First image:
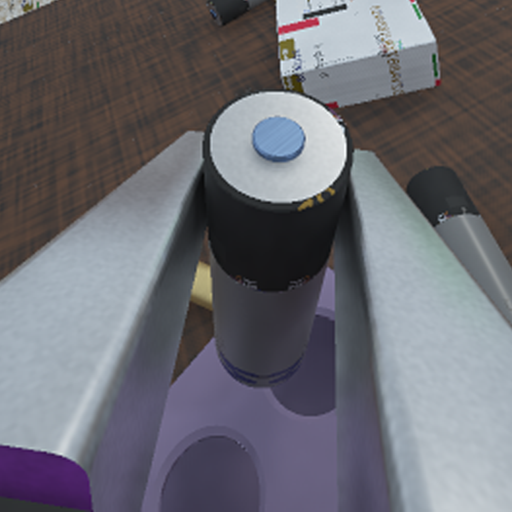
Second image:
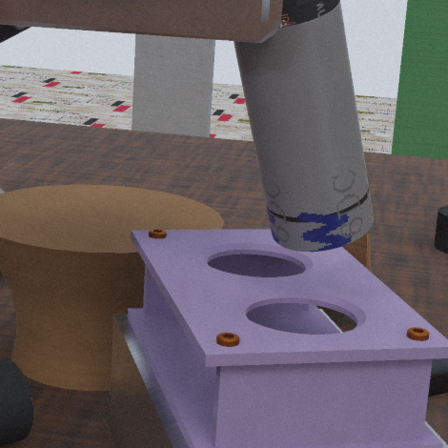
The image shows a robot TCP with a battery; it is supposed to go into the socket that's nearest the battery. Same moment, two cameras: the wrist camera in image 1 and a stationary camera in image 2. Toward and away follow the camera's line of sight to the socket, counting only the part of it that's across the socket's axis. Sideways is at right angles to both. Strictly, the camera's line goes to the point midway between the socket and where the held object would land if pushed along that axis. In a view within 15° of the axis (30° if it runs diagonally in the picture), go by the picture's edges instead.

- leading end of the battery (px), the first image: [261, 335]
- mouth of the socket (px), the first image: [310, 359]
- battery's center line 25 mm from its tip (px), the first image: [265, 286]
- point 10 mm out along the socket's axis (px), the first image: [300, 339]
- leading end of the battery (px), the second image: [322, 227]
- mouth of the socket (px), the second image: [301, 311]
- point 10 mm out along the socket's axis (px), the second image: [306, 264]
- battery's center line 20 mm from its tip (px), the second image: [307, 138]
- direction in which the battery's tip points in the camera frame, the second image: [0.20, 0.87, 0.46]
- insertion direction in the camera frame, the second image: [-0.06, 0.96, 0.28]
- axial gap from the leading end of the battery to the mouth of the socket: 16 mm
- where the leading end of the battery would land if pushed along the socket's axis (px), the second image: [315, 300]
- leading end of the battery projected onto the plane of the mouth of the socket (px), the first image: [278, 367]
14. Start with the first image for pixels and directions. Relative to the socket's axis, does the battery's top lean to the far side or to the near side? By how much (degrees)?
13.9 degrees to the near side
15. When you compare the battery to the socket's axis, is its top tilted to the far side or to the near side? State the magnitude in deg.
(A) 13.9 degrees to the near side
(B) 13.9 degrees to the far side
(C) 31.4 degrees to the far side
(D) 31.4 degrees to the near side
A
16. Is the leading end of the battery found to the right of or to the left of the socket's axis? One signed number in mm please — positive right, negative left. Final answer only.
-7
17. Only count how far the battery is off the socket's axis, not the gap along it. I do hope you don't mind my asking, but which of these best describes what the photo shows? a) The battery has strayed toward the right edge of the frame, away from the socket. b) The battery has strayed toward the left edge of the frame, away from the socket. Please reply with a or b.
b
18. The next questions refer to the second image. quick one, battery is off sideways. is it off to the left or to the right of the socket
to the right
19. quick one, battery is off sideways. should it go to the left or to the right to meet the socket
to the left
